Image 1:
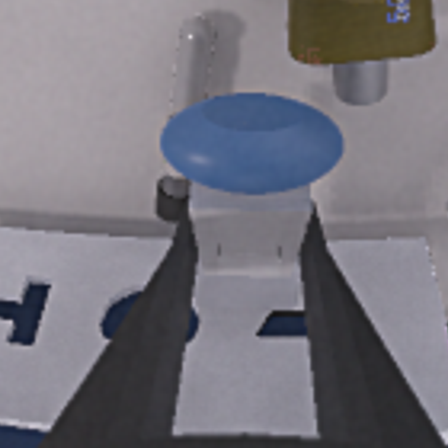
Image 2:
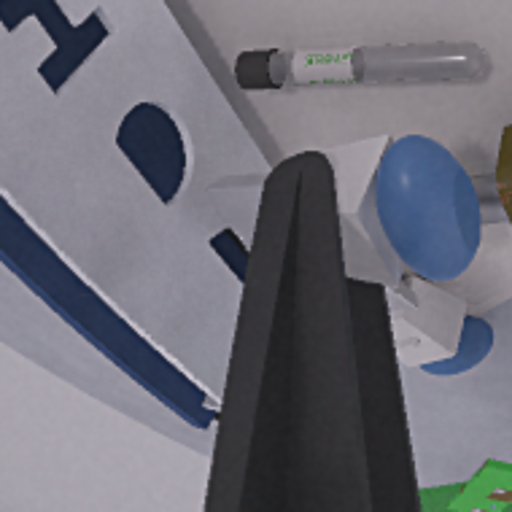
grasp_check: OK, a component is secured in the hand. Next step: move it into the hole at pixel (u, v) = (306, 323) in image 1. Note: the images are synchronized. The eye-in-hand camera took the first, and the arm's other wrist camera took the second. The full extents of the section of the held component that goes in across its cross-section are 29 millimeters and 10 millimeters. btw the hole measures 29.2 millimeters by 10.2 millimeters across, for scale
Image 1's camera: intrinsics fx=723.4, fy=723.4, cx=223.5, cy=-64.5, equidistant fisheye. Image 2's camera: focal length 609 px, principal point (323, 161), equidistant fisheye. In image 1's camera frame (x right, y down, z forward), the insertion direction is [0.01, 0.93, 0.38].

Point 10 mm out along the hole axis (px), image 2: (265, 259)
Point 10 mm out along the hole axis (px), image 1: (309, 302)
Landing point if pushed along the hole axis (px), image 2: (214, 212)
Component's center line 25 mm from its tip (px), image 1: (248, 241)
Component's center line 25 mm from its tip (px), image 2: (307, 211)
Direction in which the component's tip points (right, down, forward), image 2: [-0.84, 0.04, 0.54]
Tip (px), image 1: (245, 296)
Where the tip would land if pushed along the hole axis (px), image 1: (245, 313)

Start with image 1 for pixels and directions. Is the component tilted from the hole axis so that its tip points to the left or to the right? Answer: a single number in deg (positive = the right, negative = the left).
-1
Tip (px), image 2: (236, 211)

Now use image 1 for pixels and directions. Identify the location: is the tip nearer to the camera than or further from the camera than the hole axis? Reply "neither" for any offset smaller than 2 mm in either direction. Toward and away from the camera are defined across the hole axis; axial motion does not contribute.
Further
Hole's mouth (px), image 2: (239, 259)
